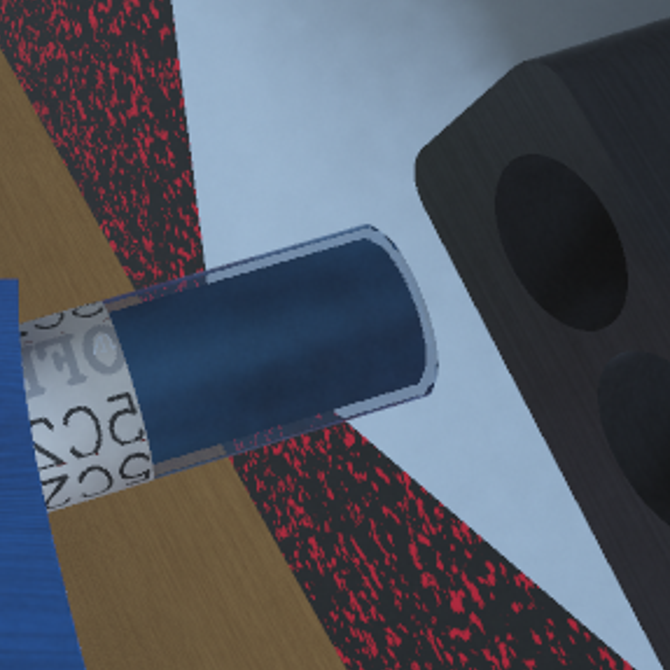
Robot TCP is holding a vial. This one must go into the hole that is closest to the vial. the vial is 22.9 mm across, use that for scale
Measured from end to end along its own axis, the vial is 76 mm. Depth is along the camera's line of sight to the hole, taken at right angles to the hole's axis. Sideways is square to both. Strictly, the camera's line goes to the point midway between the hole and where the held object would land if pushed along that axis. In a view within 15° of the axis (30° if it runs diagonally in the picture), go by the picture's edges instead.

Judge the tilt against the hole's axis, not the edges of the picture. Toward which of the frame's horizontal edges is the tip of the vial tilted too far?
Toward the bottom edge
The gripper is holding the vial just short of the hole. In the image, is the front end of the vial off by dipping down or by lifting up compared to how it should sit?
down
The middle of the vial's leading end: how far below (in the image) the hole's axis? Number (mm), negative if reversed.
1.0
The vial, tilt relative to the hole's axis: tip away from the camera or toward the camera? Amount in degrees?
12 degrees toward
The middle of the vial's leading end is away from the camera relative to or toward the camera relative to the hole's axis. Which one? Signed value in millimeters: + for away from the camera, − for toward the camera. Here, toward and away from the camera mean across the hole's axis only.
1.8
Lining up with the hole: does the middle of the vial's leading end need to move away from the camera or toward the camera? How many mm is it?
1.8 mm toward
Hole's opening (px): (557, 241)
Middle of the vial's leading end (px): (400, 307)
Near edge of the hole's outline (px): (612, 221)
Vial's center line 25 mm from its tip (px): (220, 360)
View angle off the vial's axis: 73 degrees
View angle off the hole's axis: 54 degrees
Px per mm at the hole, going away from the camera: 4.5
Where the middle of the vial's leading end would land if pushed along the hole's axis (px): (553, 251)
